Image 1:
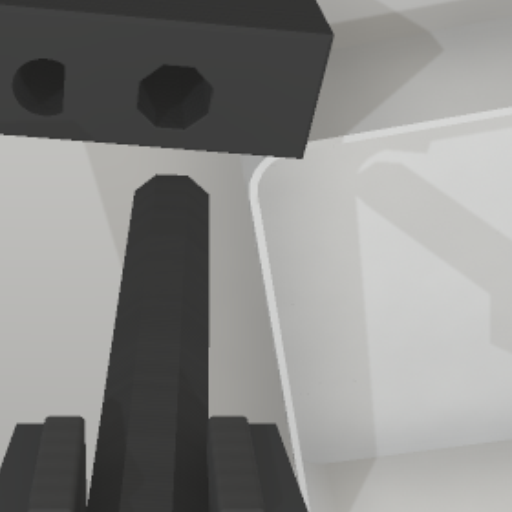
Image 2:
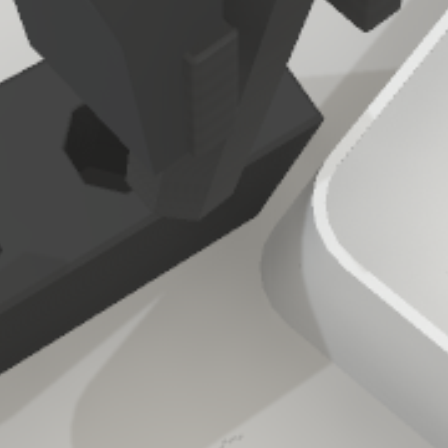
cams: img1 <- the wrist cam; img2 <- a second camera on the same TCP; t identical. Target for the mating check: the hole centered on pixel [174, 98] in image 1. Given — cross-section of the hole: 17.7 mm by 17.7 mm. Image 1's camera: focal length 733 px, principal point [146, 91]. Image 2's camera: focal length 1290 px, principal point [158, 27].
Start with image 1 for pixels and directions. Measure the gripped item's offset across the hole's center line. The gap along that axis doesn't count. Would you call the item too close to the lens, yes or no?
No
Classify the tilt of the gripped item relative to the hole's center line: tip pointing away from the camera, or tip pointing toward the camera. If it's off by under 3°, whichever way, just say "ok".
ok
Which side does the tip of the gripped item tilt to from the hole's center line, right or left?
right
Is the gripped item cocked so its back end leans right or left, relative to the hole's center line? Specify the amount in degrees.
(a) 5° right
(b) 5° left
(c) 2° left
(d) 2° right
b
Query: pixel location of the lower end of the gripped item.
[171, 204]
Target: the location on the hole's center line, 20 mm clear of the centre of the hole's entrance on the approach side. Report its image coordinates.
[178, 144]
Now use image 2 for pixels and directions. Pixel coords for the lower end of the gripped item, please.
[181, 166]
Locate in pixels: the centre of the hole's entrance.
[117, 140]
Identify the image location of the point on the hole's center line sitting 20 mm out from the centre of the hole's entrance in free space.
[129, 99]
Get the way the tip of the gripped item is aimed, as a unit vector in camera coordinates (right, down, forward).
[-0.05, 0.38, 0.92]
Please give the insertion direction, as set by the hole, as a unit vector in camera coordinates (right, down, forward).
[-0.13, 0.41, 0.90]
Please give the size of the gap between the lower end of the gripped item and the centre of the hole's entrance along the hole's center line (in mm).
23
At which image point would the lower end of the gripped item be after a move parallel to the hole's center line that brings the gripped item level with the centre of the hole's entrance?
[162, 208]
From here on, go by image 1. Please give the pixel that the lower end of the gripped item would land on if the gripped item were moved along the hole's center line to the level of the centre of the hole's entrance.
[168, 147]
